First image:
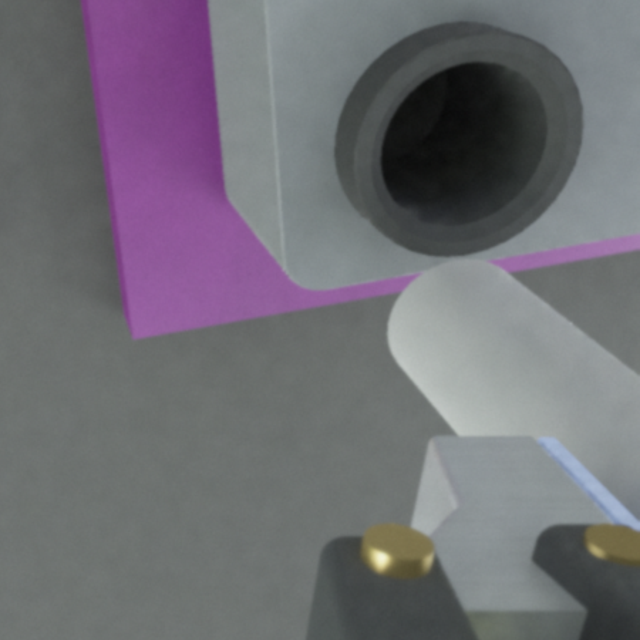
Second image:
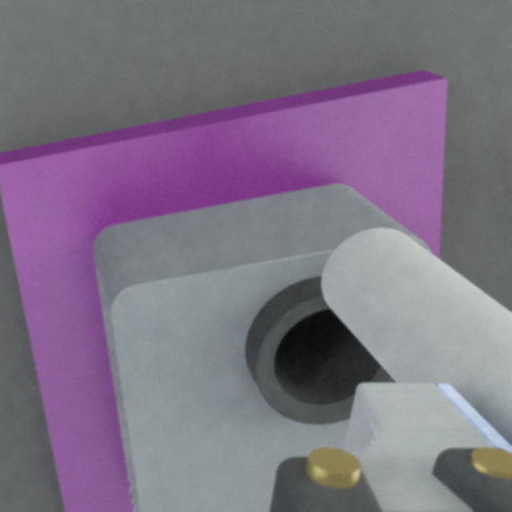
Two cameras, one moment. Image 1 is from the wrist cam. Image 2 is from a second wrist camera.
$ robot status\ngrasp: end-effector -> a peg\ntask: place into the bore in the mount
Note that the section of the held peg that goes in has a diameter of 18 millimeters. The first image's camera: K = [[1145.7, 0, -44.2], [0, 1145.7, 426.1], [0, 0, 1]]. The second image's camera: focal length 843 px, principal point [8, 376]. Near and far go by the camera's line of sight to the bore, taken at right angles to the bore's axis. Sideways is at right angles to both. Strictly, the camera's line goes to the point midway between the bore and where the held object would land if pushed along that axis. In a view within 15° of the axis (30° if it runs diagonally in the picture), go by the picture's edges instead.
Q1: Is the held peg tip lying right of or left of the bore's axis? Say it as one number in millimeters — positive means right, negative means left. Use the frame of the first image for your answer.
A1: -0.7
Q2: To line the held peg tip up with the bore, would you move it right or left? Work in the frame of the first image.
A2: right
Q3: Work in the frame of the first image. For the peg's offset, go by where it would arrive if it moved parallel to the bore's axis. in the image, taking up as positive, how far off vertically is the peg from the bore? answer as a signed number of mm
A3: -21.7 mm
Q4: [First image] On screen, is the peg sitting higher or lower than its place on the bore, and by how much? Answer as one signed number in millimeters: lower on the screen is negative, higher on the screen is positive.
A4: -21.7 mm
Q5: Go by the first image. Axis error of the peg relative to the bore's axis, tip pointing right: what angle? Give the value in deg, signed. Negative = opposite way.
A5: 1
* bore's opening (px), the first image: [468, 149]
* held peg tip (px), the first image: [455, 322]
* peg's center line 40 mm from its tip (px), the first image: [598, 461]
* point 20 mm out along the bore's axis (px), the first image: [536, 188]
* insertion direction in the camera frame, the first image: [0.00, -0.45, 0.89]
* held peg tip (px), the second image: [371, 275]
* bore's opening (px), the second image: [331, 361]
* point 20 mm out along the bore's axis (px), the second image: [368, 411]
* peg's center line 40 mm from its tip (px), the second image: [482, 377]
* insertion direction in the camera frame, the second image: [0.00, -0.47, 0.88]
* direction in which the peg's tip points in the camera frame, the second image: [-0.01, -0.47, 0.88]
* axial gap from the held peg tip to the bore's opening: 7.9 mm
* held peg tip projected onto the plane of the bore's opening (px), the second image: [355, 260]
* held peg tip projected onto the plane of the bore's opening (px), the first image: [433, 302]
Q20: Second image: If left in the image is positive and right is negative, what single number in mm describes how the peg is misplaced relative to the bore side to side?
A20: -15.8 mm
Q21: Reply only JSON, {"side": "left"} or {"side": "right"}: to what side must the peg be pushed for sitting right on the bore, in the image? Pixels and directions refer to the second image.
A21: {"side": "left"}
